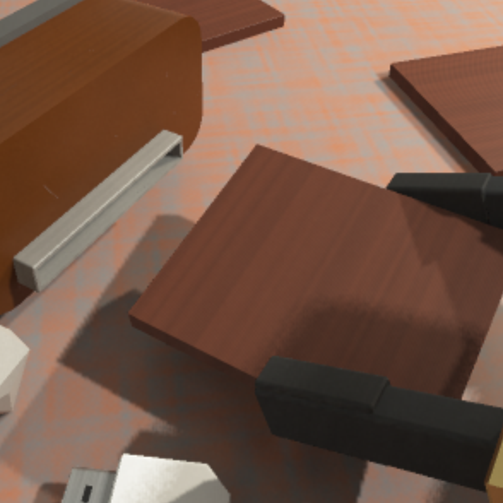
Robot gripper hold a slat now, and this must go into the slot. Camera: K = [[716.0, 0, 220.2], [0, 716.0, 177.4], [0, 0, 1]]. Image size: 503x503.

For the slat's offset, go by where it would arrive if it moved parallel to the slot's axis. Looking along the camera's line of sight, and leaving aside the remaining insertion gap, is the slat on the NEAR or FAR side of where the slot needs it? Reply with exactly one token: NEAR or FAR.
NEAR
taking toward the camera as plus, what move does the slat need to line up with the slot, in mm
-2.4 mm
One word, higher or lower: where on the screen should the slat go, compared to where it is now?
lower
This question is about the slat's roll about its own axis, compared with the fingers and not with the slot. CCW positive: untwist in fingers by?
-10°
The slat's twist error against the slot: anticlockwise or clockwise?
The twist error is anticlockwise.
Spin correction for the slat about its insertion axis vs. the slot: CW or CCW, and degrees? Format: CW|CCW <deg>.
CW 10
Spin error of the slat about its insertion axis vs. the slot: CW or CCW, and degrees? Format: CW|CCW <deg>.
CCW 10
